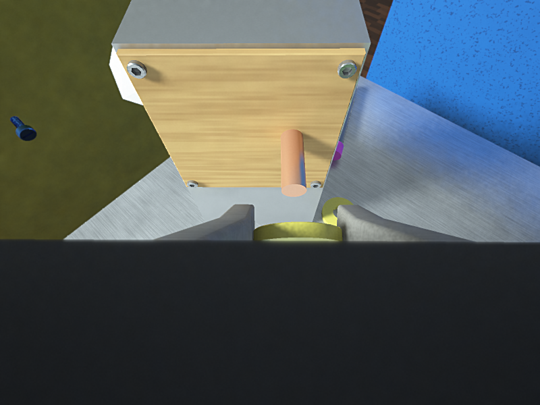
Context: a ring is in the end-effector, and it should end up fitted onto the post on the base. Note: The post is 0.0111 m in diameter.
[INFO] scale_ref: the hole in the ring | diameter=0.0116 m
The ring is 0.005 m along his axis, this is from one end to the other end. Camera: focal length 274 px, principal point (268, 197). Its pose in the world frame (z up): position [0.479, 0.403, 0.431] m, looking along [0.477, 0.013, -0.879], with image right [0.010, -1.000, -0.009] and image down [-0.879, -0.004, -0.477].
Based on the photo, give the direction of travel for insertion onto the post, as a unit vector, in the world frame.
[1.00, 0.00, 0.00]
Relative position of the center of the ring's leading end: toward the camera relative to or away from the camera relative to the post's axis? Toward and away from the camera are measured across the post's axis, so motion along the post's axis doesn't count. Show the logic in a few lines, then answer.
Leading end at (296, 231), post at (293, 190)
Gap along the axis ≈ 25.1 mm
Pushed straight on, it lands at (294, 171)
Its miss has a component of 19.5 px toward the camera
Scale that way ≈ 1.27 px/mm
Offset = 19.5 / 1.27 = 15.4 mm
=> toward
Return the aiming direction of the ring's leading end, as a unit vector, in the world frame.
[0.98, 0.00, 0.18]
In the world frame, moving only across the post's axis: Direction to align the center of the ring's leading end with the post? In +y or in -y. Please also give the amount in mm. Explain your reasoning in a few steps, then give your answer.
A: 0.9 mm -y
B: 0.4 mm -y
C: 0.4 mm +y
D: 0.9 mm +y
Move right ≈ -0.5 mm, along [0.00, -1.00, 0.09]
Move away from the camera ≈ 15.3 mm, along [0.00, -0.09, -1.00]
y: -0.5 × -1.0 + 15.3 × -0.09 = -0.9 mm
=> A
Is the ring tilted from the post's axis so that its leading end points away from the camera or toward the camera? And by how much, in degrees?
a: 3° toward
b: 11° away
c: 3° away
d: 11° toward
d
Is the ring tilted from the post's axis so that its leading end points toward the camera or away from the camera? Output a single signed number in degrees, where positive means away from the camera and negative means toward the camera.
-11
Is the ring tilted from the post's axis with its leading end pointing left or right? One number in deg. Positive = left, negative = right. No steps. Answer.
-1
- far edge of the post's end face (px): (294, 196)
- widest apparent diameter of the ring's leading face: 88 px
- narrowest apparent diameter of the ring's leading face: 17 px
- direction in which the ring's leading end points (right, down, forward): [0.01, -0.95, 0.31]
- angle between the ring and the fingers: 61°
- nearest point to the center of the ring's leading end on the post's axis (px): (296, 245)
